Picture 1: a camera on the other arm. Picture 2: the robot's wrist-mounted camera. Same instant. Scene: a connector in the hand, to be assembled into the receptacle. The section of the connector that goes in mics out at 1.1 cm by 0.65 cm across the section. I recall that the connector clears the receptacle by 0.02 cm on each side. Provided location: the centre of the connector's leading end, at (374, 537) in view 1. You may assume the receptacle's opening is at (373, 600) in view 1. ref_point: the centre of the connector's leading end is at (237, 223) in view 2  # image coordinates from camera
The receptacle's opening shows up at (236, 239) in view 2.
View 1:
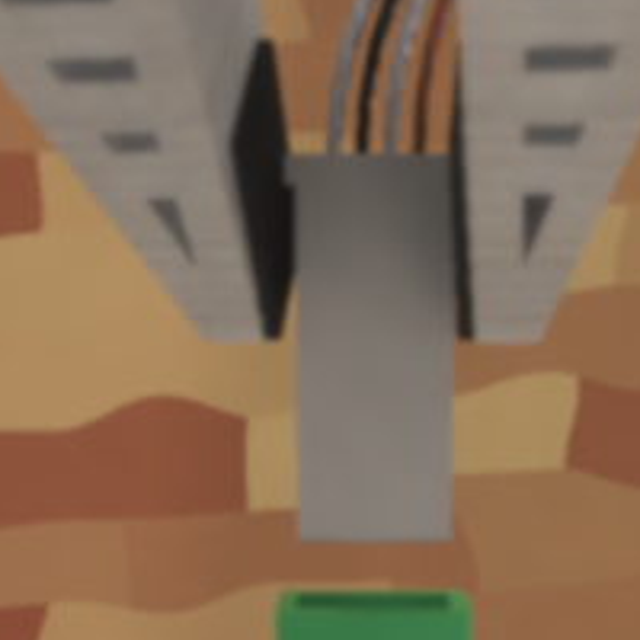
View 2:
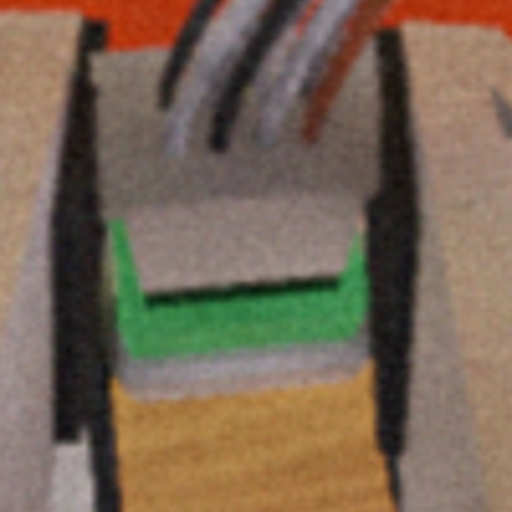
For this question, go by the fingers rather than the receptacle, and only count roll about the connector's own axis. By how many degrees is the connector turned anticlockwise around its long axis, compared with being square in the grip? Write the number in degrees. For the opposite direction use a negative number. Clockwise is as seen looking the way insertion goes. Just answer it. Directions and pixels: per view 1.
7

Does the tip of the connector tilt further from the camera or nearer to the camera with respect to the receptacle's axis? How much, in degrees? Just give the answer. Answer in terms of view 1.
0°
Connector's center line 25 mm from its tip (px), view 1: (375, 188)
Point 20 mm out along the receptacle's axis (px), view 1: (373, 327)
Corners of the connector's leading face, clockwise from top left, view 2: (133, 174), (330, 155), (343, 272), (142, 292)
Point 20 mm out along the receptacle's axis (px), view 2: (236, 173)
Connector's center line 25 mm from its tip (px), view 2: (238, 128)
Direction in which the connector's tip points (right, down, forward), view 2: [-0.01, 0.33, 0.94]
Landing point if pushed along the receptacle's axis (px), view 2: (237, 237)
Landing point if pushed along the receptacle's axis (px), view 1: (373, 600)

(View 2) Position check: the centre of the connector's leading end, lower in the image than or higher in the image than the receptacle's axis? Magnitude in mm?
0 mm
